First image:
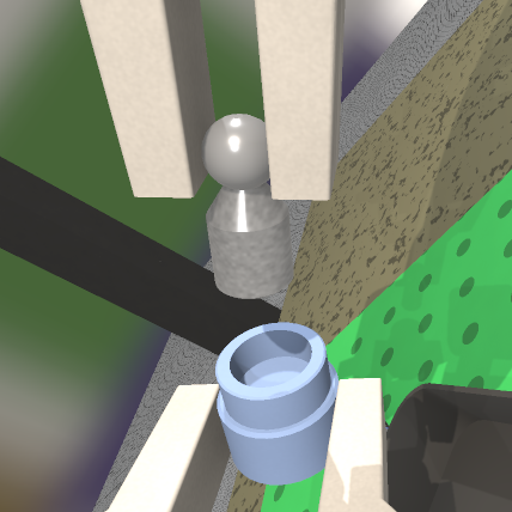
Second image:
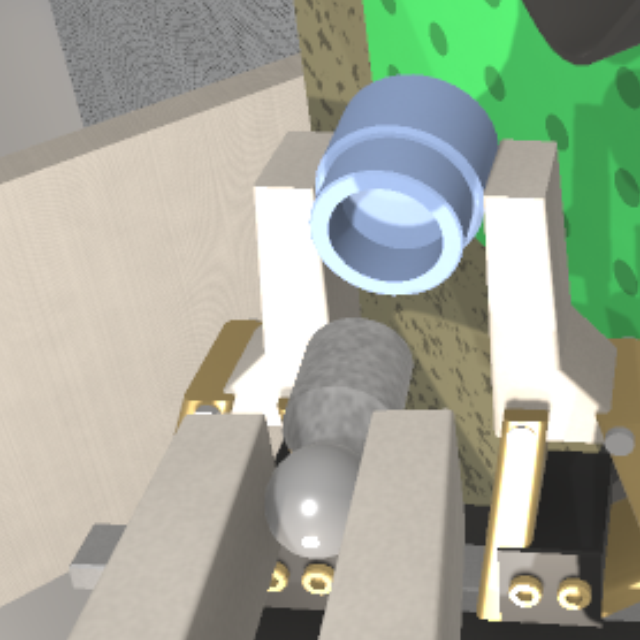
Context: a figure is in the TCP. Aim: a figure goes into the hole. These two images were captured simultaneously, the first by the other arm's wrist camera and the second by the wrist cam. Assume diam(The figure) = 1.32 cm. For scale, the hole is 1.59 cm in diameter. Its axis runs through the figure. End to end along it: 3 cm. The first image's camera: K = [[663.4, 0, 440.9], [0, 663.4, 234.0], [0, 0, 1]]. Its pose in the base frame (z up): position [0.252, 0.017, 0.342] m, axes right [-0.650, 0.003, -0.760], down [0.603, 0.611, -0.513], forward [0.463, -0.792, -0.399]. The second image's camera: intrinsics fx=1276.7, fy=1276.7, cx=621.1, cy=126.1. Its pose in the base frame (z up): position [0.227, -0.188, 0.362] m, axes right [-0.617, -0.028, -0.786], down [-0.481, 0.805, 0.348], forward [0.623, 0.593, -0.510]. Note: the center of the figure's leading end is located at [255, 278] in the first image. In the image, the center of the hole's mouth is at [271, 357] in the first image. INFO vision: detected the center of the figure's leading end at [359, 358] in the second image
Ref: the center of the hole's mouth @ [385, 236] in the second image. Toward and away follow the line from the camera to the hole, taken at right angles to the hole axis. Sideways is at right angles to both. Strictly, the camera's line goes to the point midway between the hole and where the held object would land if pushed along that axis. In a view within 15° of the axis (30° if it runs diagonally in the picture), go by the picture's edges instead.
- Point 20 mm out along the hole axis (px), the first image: [252, 276]
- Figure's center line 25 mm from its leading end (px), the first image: [240, 145]
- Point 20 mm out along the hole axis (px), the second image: [349, 334]
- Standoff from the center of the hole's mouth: 21 mm
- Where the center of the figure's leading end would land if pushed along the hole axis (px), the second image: [396, 252]
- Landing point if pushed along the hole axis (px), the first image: [275, 366]

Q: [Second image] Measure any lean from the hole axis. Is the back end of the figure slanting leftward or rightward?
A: It slants rightward.

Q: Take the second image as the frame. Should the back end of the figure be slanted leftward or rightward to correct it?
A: It should be slanted leftward.

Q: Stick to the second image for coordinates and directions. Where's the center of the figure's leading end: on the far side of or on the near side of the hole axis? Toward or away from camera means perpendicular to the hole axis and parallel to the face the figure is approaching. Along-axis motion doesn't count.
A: Far side

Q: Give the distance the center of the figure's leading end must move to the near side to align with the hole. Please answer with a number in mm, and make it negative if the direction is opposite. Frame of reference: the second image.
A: +2

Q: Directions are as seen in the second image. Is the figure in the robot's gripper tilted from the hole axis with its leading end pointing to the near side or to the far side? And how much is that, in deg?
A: Far side, 5°

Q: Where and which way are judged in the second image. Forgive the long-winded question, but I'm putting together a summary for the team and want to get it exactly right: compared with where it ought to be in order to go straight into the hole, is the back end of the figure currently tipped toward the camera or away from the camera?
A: Toward

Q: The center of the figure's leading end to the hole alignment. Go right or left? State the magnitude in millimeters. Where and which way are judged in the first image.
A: 0 mm

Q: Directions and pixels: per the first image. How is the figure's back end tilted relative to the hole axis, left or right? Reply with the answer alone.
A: Right
